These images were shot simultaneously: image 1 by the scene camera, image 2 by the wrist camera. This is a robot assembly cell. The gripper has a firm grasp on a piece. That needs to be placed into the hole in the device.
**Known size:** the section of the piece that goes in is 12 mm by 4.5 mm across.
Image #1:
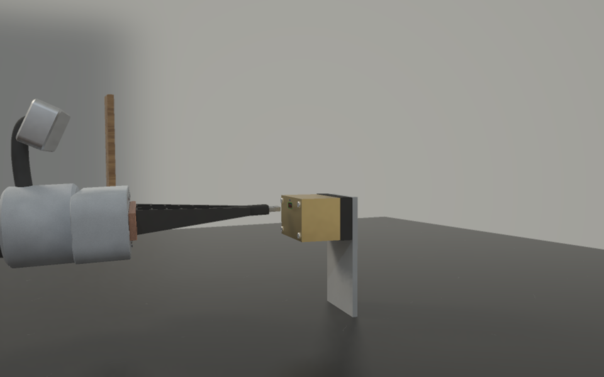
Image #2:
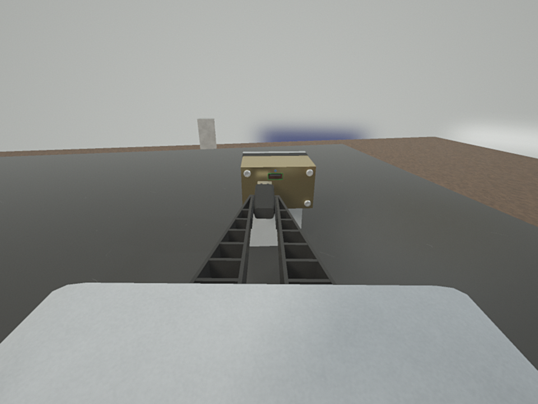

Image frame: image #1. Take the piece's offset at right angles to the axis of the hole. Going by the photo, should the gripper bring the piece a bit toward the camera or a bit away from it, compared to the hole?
A bit toward the camera, 10.1 mm.
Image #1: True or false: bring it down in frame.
False
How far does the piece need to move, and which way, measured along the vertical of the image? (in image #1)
2.6 mm toward the top
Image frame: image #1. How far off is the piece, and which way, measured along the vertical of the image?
2.6 mm toward the bottom
